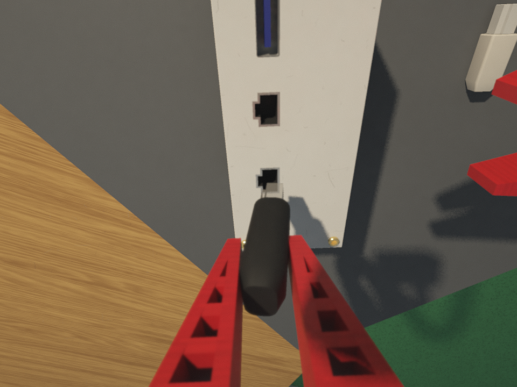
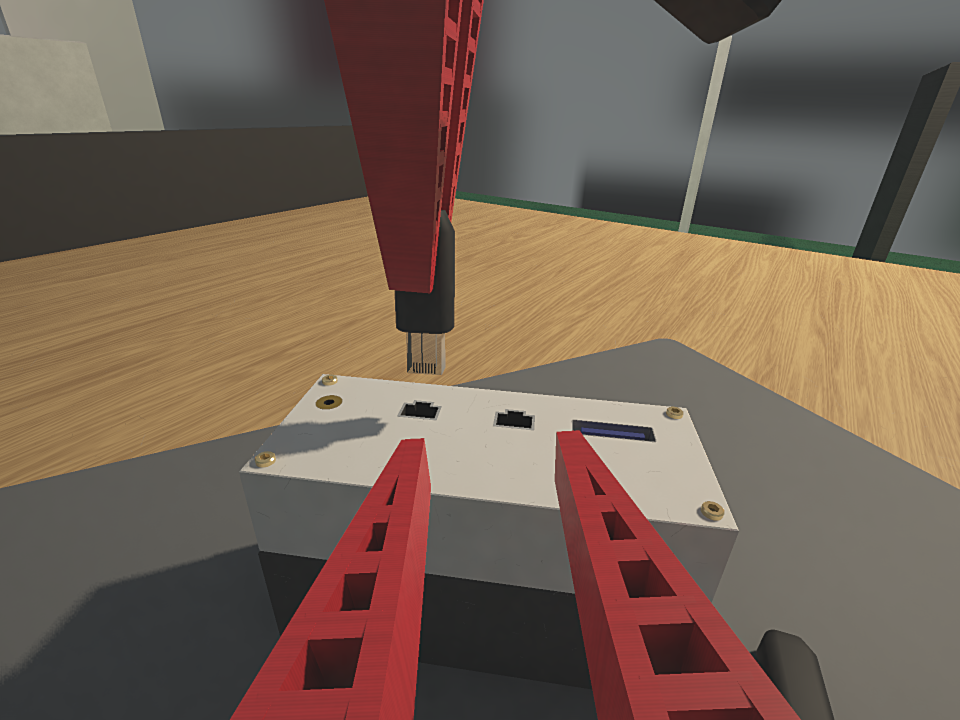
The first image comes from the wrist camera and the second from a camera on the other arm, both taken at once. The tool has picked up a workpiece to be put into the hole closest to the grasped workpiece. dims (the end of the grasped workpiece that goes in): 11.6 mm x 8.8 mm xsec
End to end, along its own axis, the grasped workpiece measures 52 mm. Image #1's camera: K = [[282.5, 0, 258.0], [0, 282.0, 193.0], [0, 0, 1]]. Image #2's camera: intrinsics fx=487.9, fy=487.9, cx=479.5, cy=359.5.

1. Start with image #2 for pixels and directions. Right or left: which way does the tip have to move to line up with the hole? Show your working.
Tip at [426, 371], hole at [419, 411]
Gap along the axis ≈ 17.6 mm
Pushed straight in, it lands at [427, 414]
Its miss has a component of 7.9 px right
Scale that way ≈ 2.83 px/mm
Offset = 7.9 / 2.83 = 2.8 mm
Final answer: Left
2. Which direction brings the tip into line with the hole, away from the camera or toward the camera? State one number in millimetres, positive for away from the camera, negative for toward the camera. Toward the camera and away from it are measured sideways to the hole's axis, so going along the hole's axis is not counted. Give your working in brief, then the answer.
Image #2: tip at [426, 371], hole at [419, 411]
Image #1: tip at [275, 194], hole at [270, 180]
Let g be the gap along the axis, d the offset away from image #2's camera, and s the offset to the right in image #2
s ≈ 2.8 mm
In image #2 it looks 13.4 mm out along the axis: 0.83 g + 0.56 d - 0.01 s = 13.4
In image #1 it looks 1.7 mm across the axis (right is positive): -0.98 d - 0.18 s = 1.7
Solving: g = 17.7 mm, d = -2.2 mm
Final answer: 2.2
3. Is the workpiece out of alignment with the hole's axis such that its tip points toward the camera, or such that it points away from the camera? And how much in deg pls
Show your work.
Tip at [426, 371]
20 mm back along its center line: [425, 313]
If it were straight, that would be at [425, 316]
The difference has a component of 3.6 px away from the camera
At about 1.21 px/mm, that's 3.6 / 1.21 = 3.0 mm
Its rear end leans asin(3.0 / 20) = 9° that way, so its tip points toward the camera
Final answer: 9 deg toward
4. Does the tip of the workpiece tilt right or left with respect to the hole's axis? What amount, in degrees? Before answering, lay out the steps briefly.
Tip at [426, 371]
20 mm back along its center line: [425, 313]
If it were straight, that would be at [425, 316]
The difference has a component of 0.6 px right
At about 3.14 px/mm, that's 0.6 / 3.14 = 0.2 mm
Its rear end leans asin(0.2 / 20) = 1° that way, so its tip points left
Final answer: 1 deg left
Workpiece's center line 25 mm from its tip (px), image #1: [269, 234]
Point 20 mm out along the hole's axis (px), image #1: [272, 204]
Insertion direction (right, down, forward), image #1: [-0.02, -0.53, 0.85]
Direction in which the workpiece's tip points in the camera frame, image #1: [0.13, -0.55, 0.82]
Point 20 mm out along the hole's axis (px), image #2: [417, 361]
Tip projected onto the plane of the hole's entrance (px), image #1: [273, 174]
